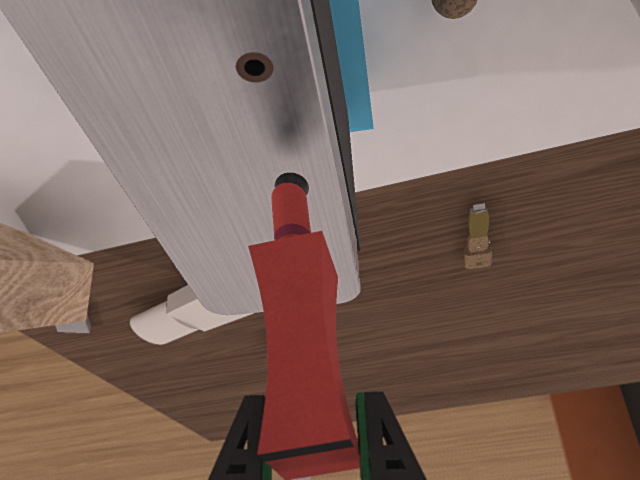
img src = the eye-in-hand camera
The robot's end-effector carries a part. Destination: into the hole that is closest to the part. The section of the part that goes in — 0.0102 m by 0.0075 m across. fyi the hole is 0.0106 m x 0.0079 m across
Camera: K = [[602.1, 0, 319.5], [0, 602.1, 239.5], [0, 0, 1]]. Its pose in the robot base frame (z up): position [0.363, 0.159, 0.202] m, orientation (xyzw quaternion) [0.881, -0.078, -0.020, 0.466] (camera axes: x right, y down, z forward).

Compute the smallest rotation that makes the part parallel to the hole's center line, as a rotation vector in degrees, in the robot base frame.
[0, -4, 0]
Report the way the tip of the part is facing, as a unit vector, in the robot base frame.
[-0.07, -0.01, -1.00]
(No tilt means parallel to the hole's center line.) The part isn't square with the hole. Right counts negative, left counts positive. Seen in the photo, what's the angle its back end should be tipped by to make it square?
3.9°
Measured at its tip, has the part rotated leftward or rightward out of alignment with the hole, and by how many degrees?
Leftward, 3.9°
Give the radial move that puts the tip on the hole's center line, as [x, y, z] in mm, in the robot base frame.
[-0.8, -7.5, 0.0]
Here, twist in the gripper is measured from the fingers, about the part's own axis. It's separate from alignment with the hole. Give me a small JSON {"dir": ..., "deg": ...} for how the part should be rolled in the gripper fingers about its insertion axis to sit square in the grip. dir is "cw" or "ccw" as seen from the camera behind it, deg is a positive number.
{"dir": "cw", "deg": 11.4}
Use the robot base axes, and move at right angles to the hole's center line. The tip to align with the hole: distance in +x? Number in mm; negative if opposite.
-1
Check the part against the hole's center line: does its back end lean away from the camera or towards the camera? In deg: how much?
1.1° towards
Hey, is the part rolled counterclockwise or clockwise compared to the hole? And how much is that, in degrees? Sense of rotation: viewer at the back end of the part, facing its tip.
2.4° counterclockwise
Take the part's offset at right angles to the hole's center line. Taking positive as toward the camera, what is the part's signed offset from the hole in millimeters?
+8 mm
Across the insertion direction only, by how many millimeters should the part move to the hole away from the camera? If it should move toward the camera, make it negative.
+8 mm
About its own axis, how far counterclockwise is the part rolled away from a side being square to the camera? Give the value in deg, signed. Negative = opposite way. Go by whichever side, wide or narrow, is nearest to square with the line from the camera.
10.3
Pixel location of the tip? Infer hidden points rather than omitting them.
[289, 197]
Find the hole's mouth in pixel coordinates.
[291, 187]
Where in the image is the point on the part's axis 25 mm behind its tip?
[299, 297]
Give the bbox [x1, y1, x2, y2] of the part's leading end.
[271, 182, 305, 210]
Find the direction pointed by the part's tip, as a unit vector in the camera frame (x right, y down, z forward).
[-0.11, -0.81, 0.58]
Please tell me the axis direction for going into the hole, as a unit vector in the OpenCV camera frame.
[-0.04, -0.82, 0.57]
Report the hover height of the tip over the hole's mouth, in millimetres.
9
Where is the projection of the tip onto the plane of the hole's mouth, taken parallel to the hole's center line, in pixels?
[288, 165]
